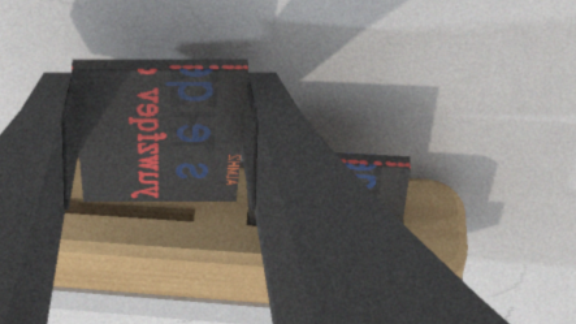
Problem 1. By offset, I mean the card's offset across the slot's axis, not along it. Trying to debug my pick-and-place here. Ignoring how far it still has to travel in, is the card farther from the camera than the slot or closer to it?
Closer
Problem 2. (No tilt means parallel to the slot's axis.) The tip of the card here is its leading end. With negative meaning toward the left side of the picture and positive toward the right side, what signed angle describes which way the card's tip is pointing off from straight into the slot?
-6°
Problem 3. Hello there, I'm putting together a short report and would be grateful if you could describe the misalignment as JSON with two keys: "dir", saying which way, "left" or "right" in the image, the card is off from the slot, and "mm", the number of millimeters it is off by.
{"dir": "right", "mm": 6.7}
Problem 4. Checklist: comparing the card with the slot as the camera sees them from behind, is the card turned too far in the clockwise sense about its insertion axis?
No
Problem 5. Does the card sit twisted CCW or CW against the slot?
It sits twisted 8° CCW.
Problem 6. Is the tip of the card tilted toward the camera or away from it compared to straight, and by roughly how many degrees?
Toward the camera, 2°
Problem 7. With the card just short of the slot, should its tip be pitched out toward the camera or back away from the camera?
Back away from the camera
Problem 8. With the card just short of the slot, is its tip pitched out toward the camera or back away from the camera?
Out toward the camera
